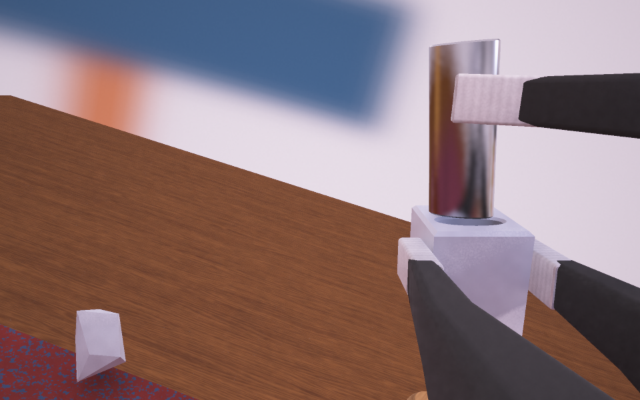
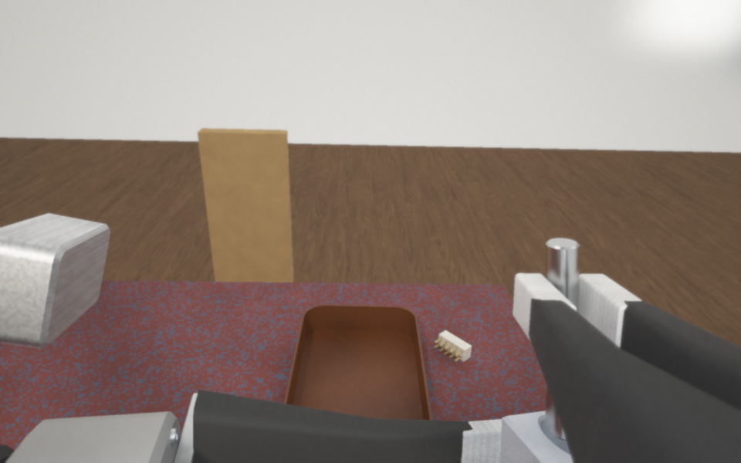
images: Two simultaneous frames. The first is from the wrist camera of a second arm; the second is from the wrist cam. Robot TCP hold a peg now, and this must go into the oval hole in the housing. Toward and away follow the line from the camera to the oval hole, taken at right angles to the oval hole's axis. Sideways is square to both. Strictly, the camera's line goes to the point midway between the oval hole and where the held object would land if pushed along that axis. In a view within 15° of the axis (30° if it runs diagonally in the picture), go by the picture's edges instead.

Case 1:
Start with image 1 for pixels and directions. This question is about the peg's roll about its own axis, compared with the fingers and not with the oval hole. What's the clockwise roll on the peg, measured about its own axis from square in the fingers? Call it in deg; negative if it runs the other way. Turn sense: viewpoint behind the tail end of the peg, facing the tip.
14

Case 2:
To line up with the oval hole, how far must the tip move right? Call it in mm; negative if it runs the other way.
4

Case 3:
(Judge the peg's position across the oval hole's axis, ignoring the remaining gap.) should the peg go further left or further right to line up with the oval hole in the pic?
further right

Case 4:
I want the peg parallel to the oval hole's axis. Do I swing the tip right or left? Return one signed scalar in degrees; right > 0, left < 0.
-3

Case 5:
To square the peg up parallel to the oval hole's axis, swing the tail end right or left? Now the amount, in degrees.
3° right

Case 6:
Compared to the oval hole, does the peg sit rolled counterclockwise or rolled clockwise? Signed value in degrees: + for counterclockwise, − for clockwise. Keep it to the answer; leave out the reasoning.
-28

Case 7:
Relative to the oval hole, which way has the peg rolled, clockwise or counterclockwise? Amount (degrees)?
28° clockwise

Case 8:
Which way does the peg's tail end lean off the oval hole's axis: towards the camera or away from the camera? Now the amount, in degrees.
2° towards
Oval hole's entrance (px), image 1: (470, 220)
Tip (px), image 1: (460, 214)
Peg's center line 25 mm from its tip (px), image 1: (461, 146)
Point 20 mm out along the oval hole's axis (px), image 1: (475, 166)
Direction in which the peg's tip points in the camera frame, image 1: [0.06, 0.96, 0.26]
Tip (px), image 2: (561, 423)
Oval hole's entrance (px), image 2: (566, 435)
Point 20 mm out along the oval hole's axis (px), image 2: (570, 377)
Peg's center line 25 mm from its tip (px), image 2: (561, 349)
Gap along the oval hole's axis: 2 mm
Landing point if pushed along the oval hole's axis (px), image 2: (560, 429)
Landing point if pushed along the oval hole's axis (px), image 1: (459, 220)
